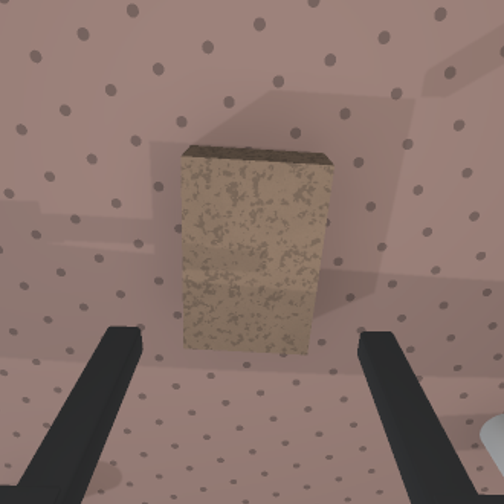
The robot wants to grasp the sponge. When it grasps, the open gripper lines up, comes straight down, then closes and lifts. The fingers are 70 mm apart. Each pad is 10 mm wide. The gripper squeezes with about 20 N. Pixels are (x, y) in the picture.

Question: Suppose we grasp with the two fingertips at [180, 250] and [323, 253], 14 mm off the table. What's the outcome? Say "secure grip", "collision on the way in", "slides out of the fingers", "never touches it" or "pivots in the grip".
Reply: secure grip
